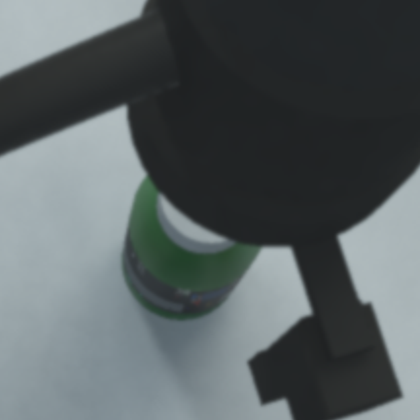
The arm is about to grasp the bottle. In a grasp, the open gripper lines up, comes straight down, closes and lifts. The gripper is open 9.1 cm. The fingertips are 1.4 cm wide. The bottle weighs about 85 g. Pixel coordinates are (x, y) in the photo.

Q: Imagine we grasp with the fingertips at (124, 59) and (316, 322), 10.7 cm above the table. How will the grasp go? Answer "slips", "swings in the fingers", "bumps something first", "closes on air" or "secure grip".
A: closes on air
